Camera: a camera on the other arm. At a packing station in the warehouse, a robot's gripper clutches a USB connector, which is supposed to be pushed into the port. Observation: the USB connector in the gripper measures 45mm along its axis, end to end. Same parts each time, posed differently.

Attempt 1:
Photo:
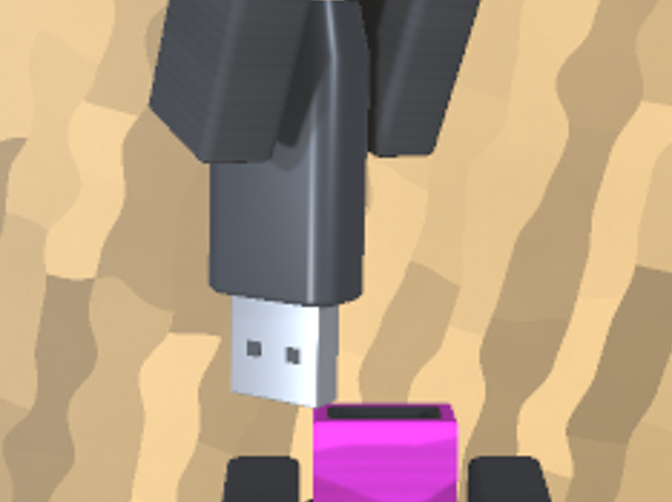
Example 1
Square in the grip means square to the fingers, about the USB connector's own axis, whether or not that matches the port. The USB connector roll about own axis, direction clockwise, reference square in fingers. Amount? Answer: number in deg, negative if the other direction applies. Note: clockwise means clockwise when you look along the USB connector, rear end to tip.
-23
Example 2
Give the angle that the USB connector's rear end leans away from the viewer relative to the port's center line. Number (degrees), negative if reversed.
-1
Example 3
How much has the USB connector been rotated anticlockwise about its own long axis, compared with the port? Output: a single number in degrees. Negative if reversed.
-32
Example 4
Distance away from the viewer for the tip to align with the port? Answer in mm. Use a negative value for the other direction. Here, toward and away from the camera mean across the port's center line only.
9.7
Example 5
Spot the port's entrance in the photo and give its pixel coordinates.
[384, 412]

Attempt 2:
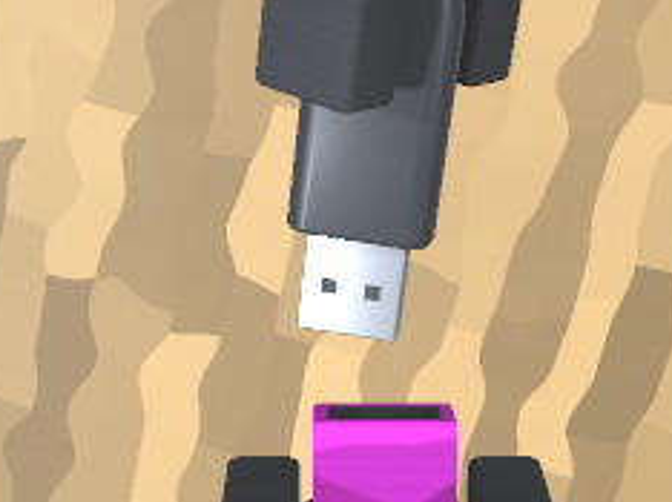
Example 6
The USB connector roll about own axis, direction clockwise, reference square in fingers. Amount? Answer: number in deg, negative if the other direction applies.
-28
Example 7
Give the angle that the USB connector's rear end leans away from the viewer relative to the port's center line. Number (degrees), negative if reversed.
-5
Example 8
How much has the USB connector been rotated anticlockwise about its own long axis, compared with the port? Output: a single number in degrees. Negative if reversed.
-11
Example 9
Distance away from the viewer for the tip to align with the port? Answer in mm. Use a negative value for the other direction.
0.0
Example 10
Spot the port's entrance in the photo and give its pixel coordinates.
[384, 412]

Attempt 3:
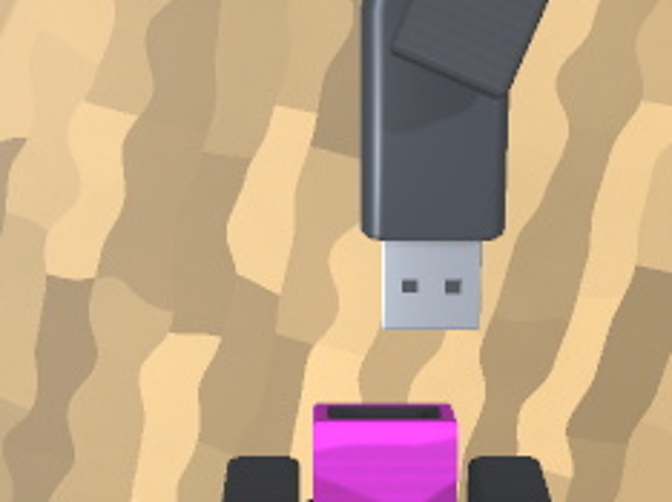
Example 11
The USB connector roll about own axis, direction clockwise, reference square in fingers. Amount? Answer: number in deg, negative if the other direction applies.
0
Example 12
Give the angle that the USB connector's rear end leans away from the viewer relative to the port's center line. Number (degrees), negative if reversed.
-9
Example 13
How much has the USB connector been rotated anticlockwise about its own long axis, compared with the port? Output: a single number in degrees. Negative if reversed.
-2
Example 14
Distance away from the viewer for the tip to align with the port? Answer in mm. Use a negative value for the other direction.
-3.9
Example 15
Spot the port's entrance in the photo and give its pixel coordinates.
[384, 412]
